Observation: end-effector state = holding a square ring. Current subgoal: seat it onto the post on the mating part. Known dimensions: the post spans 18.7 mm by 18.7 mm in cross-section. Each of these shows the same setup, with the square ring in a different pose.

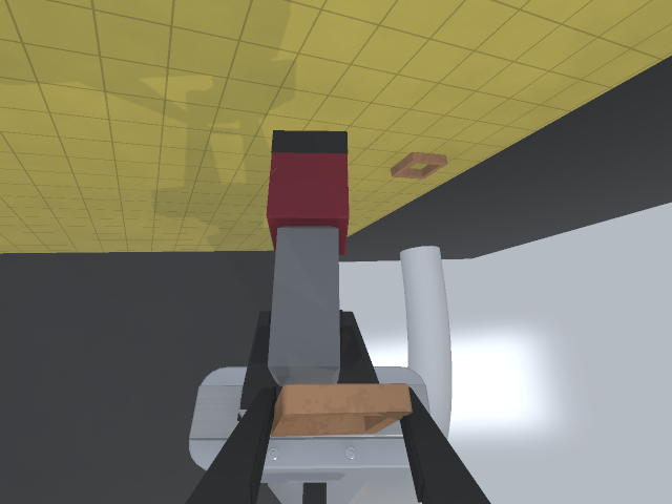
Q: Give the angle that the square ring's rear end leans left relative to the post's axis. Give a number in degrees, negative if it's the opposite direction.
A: -3
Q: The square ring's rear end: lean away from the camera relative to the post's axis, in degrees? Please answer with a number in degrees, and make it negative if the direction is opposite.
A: -4
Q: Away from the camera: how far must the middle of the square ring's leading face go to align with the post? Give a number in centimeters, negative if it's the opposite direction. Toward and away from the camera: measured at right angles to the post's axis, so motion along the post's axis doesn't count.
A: 0.03
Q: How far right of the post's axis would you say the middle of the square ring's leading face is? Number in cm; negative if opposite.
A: 0.80
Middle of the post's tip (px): (305, 381)

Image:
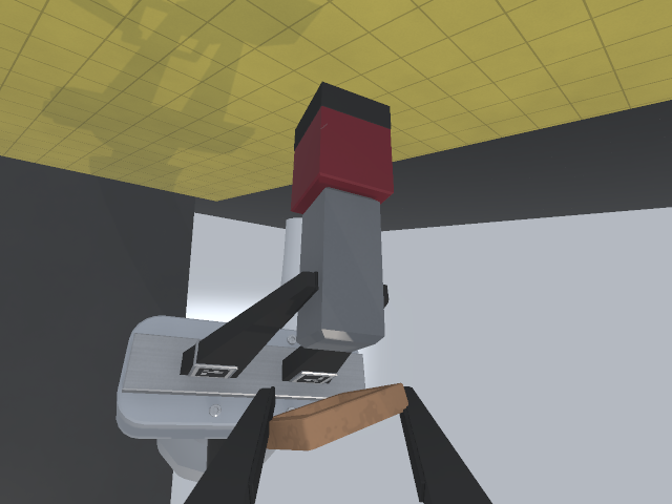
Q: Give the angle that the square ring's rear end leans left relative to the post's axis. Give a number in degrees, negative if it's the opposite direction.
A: -16
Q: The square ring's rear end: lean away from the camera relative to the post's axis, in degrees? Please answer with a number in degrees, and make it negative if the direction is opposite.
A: 8
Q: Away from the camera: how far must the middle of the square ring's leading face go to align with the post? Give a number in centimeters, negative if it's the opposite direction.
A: -0.29
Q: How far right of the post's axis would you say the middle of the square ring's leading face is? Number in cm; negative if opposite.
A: -0.33
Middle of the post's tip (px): (338, 346)

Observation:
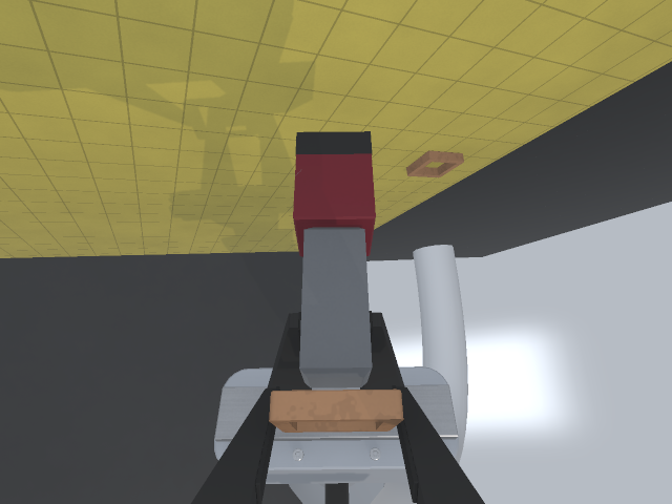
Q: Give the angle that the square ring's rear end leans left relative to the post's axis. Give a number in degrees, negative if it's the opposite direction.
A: 0
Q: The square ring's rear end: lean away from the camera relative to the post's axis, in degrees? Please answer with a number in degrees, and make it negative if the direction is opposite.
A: 0
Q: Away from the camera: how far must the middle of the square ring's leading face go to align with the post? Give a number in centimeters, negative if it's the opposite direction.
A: 0.00
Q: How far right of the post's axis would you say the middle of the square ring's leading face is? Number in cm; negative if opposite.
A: 0.00
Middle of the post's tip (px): (335, 382)

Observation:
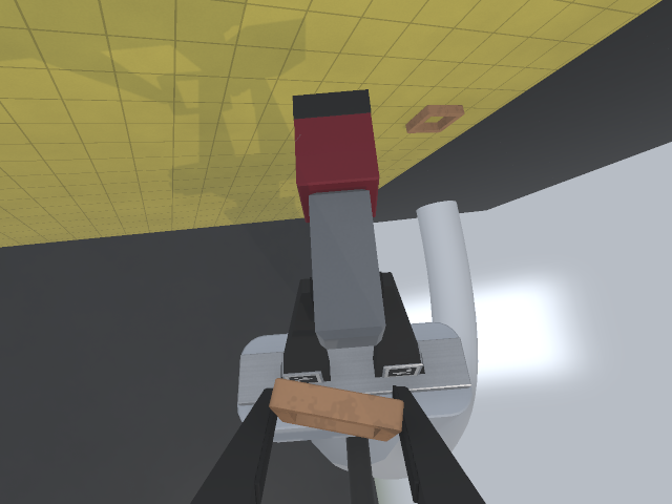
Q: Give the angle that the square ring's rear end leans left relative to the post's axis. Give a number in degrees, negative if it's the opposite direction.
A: 14
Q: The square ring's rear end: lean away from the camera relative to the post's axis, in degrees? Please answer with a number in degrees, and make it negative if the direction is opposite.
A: -6
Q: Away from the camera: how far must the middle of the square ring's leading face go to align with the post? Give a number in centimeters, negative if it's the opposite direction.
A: -0.07
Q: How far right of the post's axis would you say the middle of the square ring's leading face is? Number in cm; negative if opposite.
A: -0.48
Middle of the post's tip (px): (351, 342)

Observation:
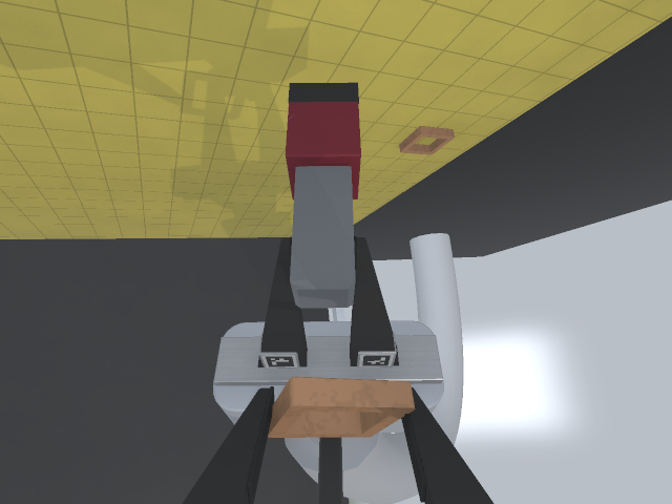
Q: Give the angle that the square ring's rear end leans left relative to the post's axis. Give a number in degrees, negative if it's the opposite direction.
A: -3
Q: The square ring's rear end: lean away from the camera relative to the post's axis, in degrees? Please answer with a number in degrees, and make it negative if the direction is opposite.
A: -7
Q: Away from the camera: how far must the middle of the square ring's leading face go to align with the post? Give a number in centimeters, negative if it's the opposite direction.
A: -0.06
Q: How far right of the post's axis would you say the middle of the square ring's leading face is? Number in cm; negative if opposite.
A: 0.32
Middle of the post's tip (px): (323, 299)

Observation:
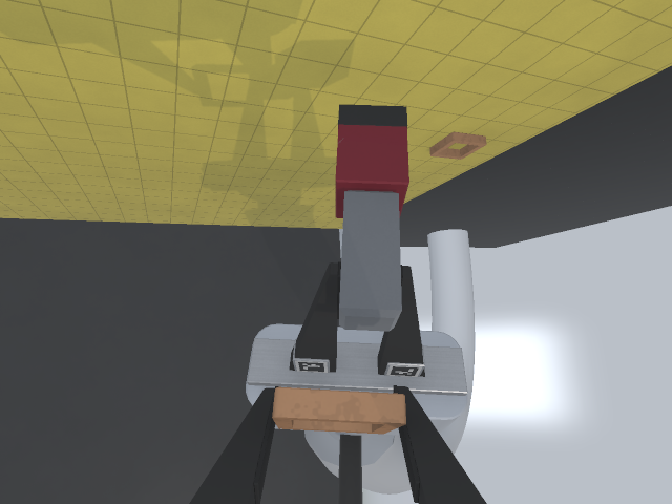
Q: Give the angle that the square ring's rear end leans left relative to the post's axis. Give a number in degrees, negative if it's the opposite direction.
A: -1
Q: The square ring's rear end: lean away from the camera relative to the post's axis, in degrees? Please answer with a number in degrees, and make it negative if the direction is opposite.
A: -2
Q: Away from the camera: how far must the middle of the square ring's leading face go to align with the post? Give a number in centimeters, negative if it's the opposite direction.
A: 0.97
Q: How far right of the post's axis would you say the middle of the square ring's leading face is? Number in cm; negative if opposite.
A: -0.87
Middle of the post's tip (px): (368, 324)

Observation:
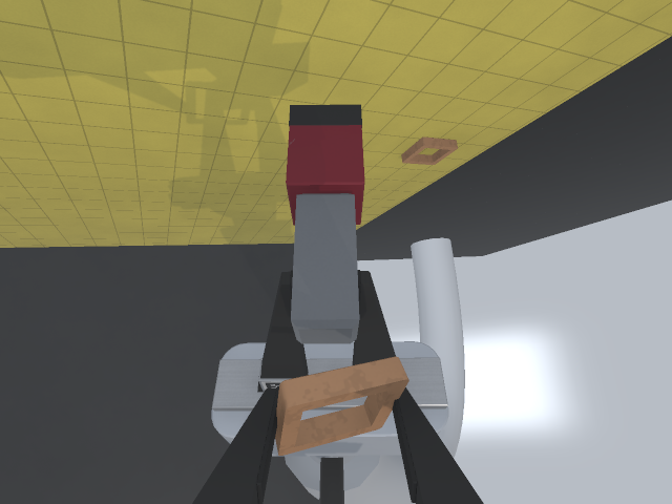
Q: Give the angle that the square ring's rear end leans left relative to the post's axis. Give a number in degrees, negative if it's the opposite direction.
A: -17
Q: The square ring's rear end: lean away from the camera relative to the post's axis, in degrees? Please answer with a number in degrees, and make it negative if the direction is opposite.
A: -14
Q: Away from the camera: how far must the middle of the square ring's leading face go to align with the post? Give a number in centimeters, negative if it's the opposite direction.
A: 0.00
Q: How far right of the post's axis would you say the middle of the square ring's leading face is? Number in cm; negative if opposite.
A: 0.20
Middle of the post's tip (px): (325, 336)

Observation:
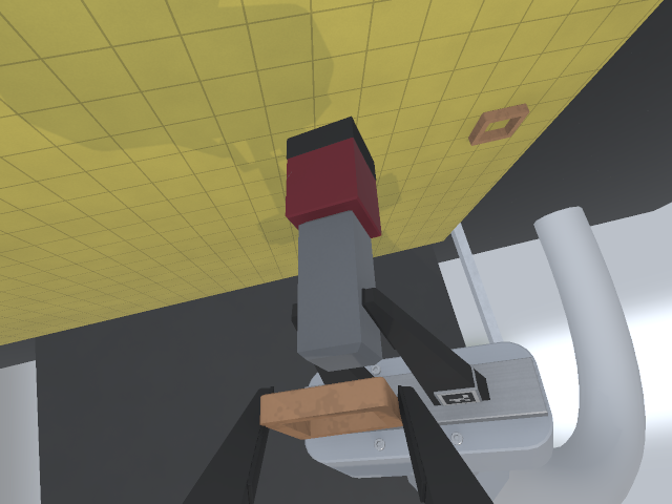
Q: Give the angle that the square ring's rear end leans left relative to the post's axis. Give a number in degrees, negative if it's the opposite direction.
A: -3
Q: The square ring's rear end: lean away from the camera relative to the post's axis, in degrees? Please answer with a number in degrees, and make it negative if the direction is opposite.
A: -2
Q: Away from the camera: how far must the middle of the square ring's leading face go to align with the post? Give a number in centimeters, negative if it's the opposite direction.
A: 0.03
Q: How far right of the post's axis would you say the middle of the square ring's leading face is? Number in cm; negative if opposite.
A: -0.20
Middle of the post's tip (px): (341, 362)
